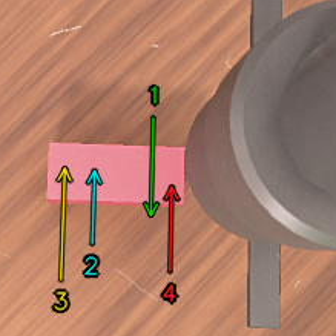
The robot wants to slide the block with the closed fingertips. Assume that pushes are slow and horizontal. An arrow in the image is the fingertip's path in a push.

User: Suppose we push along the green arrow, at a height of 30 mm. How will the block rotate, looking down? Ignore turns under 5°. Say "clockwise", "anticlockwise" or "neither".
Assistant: clockwise
